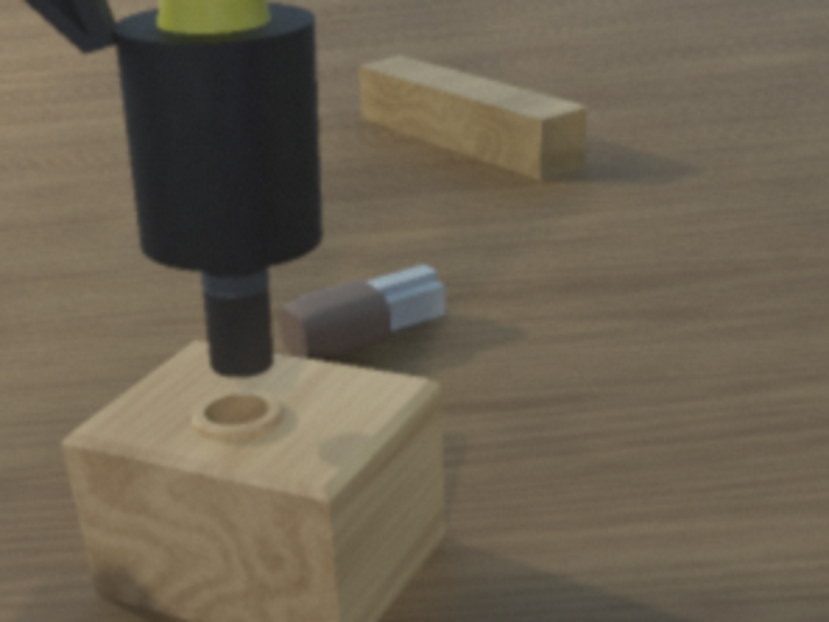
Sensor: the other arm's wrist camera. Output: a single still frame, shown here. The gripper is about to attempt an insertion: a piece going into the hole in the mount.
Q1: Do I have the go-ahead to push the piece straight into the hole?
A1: Not yet. Swing the piece's top 2.6 deg to the left, pivoting on its tip. Shift the piece 2 mm to the left and 1 mm nearer to the camera. Then push it straight in.
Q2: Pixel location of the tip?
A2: [242, 364]
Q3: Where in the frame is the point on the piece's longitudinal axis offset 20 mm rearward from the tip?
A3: [231, 229]
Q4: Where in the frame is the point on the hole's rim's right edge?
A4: [269, 405]
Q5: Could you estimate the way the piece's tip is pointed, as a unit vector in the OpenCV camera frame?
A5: [0.03, 0.81, 0.58]
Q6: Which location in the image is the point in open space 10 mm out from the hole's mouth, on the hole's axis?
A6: [228, 347]
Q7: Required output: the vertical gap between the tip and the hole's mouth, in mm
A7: 7
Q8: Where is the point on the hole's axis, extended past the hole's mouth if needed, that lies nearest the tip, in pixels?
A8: [231, 368]
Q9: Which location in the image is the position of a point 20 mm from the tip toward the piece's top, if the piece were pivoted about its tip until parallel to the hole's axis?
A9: [224, 230]
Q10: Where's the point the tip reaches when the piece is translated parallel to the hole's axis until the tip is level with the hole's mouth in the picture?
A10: [247, 405]
